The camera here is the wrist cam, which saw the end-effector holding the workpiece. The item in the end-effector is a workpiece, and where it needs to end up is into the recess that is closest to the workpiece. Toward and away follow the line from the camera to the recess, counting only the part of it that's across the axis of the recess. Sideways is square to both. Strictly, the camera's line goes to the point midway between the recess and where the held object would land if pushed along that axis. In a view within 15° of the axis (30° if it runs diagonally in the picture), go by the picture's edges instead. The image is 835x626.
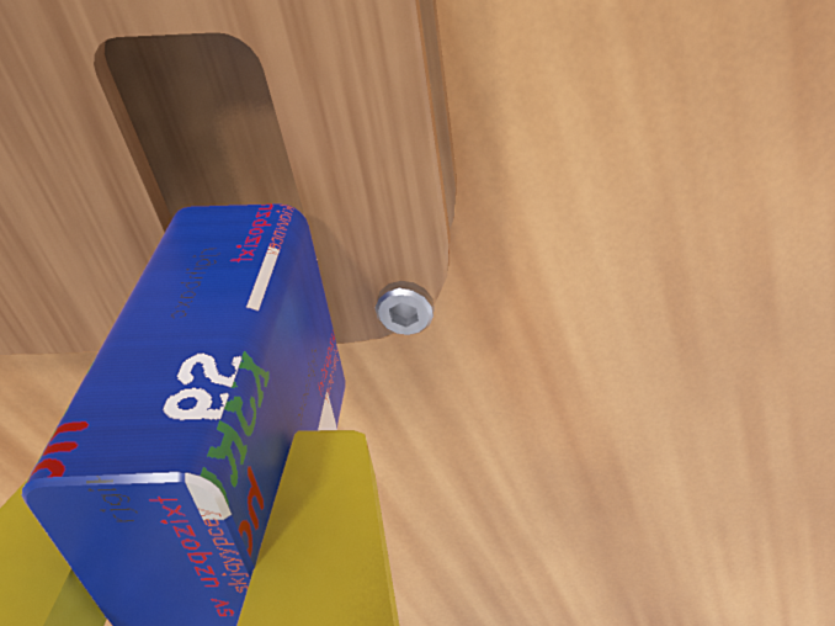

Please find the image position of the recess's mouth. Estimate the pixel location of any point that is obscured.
[217, 177]

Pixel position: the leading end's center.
[267, 309]

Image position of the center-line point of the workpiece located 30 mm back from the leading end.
[191, 535]

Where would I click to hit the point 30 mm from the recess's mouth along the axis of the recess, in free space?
[103, 397]

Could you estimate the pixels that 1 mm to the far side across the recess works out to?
8.8

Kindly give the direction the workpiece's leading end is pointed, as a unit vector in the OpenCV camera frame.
[-0.04, -0.70, 0.71]

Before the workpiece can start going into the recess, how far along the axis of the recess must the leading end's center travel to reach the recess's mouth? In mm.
3.1 mm

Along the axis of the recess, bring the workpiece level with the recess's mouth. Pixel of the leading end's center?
[274, 291]

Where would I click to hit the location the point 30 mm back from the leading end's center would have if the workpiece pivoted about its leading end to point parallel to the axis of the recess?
[183, 545]

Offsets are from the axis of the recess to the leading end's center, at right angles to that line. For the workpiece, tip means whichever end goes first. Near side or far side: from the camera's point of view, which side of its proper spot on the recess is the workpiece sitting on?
Far side

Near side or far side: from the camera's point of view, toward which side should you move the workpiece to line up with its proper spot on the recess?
Near side

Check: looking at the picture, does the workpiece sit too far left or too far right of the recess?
Too far right

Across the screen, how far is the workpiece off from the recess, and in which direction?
8.9 mm to the right

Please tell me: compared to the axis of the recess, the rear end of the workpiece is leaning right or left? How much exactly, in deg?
0°

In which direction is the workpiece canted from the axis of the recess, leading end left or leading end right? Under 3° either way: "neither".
neither

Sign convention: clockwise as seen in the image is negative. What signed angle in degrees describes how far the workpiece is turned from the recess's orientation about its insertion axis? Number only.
-2

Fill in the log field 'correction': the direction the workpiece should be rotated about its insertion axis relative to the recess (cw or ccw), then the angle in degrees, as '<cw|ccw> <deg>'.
ccw 2

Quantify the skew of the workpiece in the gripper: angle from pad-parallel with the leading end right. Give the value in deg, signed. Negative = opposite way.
-2

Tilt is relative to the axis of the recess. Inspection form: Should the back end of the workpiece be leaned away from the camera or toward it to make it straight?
The back end should be leaned 3° away from the camera.

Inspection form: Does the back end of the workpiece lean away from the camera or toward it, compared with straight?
The back end leans 3° toward the camera.
